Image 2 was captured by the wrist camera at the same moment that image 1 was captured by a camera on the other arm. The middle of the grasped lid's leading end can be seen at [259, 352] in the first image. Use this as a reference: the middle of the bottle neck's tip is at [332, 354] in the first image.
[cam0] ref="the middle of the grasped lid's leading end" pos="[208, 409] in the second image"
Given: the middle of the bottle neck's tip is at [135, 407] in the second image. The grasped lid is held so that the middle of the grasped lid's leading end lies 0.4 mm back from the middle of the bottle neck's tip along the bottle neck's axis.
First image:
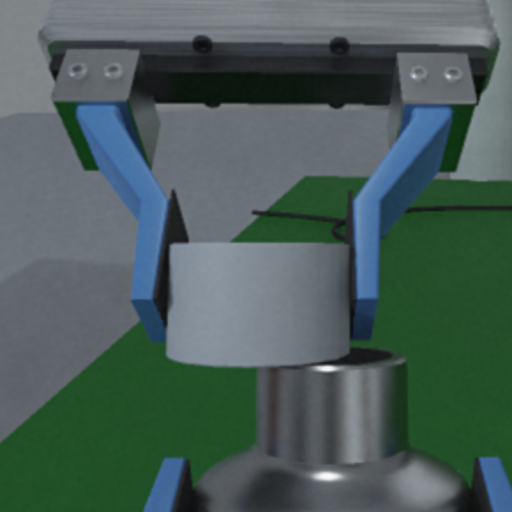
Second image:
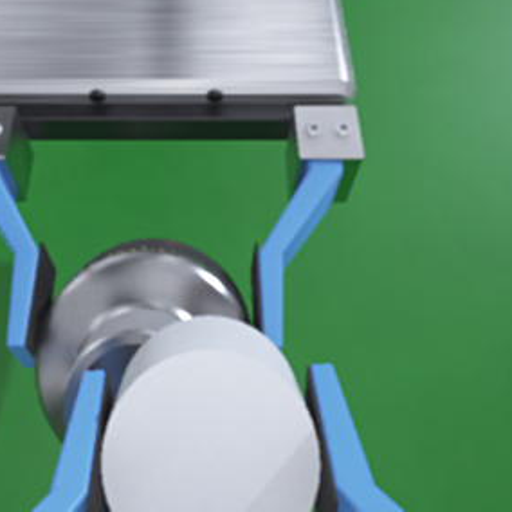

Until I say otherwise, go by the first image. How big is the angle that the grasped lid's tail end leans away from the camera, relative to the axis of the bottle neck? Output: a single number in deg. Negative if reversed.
0

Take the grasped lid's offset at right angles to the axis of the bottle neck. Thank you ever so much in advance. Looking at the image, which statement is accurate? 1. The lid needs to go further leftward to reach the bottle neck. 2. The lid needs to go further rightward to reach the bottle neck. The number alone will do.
2

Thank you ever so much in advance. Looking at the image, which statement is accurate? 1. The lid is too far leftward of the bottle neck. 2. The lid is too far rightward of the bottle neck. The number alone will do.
1
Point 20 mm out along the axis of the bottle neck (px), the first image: [332, 253]
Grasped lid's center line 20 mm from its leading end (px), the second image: [210, 458]
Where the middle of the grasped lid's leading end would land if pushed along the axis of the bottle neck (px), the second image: [208, 408]
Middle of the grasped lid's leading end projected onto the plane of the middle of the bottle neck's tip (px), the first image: [259, 355]
